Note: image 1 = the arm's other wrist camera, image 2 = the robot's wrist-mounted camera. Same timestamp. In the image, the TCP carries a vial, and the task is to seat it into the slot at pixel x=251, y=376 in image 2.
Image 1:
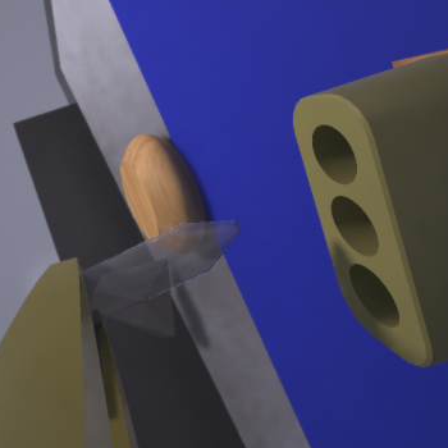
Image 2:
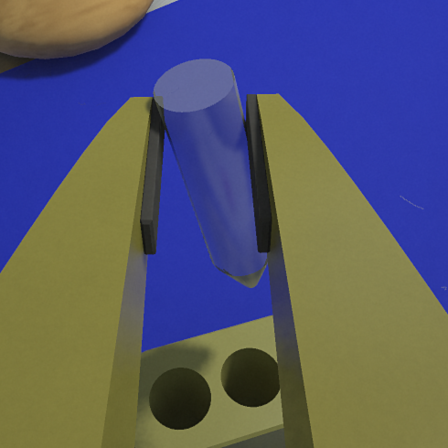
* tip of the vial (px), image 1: [237, 226]
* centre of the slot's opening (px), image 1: [352, 225]
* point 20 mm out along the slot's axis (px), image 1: [277, 247]
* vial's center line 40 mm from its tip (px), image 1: [121, 281]
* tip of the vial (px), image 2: [250, 281]
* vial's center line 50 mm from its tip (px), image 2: [211, 144]
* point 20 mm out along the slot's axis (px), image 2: [253, 337]
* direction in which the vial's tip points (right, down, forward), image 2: [0.23, 0.74, 0.64]
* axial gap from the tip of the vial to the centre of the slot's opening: 0.0250 m
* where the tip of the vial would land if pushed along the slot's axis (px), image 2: [248, 331]
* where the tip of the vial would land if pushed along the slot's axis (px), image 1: [319, 201]
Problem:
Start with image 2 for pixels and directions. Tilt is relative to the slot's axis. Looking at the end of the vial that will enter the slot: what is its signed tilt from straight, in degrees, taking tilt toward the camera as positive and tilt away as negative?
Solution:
-1.5°
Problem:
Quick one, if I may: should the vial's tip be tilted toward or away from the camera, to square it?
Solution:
Toward
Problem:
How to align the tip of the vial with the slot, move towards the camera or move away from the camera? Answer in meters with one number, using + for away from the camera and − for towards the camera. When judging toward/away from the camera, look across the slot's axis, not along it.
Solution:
-0.0130
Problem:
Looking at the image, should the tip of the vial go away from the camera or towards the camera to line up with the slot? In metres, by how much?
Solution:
towards, 0.0130 m
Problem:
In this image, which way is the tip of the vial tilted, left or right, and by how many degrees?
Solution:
Right, 11.0 degrees
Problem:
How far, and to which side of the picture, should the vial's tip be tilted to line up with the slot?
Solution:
11.0° to the left
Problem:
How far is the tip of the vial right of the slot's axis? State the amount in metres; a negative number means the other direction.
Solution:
-0.0014
